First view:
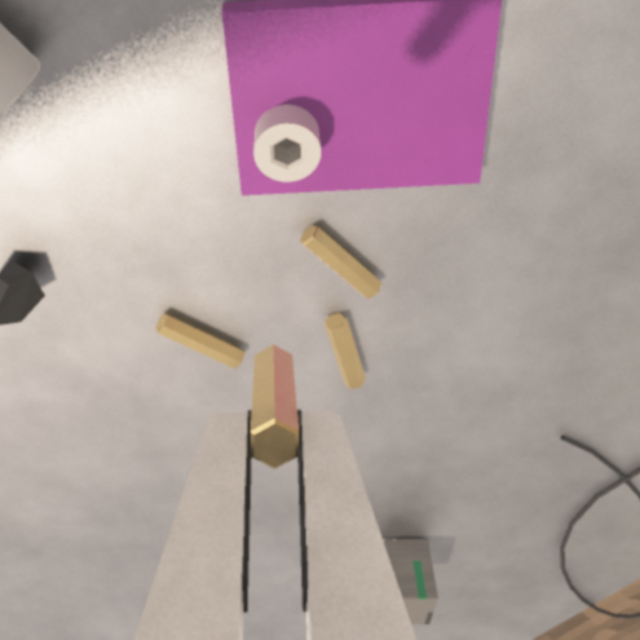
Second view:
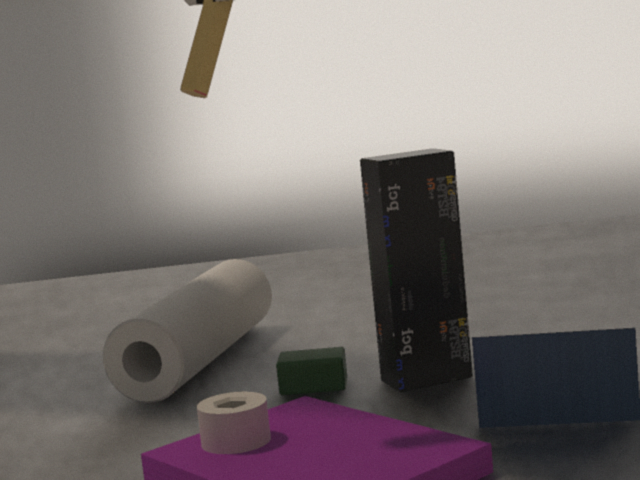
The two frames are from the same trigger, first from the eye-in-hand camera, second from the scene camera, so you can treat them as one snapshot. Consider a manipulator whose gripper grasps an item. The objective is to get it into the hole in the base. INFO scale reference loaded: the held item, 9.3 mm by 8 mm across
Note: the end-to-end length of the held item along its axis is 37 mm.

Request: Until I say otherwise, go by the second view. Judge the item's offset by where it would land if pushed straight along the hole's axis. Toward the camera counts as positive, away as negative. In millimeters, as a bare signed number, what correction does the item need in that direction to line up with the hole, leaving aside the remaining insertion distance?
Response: 4.8
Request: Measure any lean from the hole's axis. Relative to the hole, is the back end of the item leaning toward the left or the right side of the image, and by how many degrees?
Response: Toward the right side, 22 degrees
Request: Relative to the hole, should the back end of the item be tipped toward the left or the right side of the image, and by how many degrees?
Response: Toward the left side, 22 degrees
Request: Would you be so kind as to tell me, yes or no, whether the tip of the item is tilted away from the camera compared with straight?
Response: No
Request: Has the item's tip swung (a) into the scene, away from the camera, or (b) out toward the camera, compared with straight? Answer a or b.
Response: b
